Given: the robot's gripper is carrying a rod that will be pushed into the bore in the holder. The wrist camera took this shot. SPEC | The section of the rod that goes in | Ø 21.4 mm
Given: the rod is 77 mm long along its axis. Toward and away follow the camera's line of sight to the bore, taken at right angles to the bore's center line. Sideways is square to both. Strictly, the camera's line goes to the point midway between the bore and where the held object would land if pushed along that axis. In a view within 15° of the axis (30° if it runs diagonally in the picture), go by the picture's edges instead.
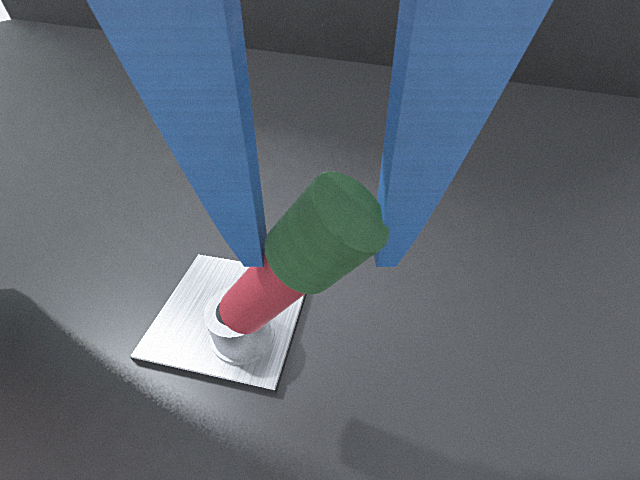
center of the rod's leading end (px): [243, 309]
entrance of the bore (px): [235, 309]
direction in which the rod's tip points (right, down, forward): [-0.55, 0.51, 0.66]
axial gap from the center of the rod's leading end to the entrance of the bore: 41.5 mm
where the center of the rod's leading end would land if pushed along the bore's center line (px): [256, 356]
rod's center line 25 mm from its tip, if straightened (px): [233, 272]

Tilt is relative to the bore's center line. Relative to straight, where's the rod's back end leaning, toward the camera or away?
It's leaning toward the camera.

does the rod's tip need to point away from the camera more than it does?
no

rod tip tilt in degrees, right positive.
-27

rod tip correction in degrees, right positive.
27

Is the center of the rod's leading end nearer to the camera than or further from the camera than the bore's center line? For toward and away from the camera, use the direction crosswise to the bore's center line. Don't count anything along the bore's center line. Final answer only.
nearer

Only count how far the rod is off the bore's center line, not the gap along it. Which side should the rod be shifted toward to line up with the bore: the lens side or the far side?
the far side
